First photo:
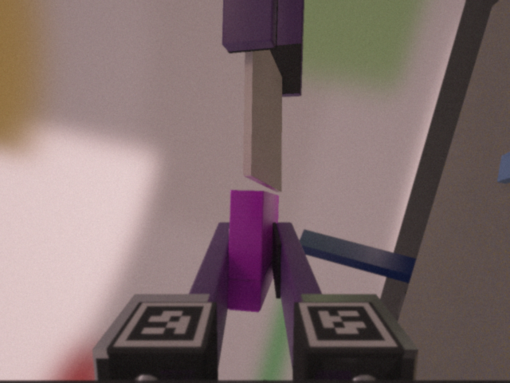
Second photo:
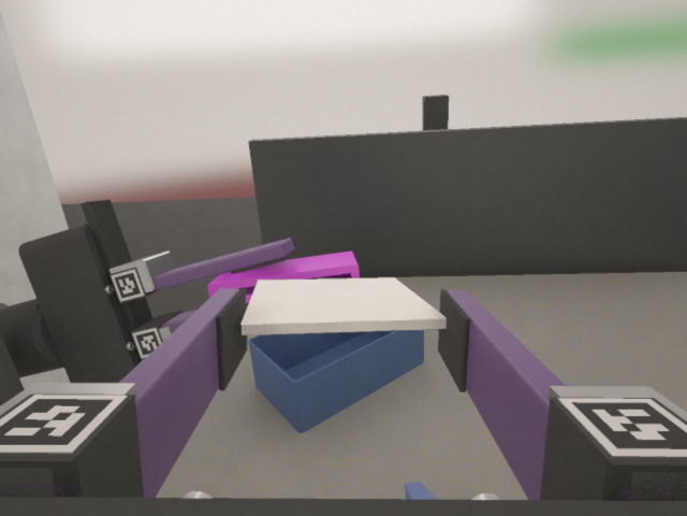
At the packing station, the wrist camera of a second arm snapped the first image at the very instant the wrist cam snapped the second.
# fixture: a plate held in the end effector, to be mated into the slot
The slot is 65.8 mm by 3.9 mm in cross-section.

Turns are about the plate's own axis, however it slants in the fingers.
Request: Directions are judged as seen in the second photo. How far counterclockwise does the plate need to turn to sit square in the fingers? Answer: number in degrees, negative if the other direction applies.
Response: -0.2
